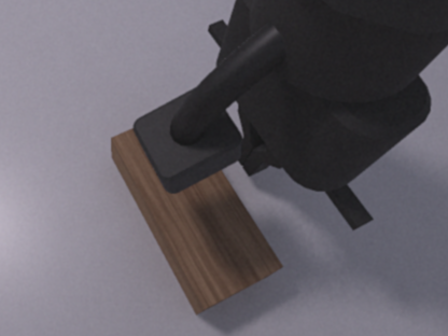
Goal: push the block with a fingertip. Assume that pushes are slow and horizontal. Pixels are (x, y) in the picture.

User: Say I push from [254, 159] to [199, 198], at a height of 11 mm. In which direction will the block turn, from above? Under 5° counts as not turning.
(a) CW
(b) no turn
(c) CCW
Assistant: b
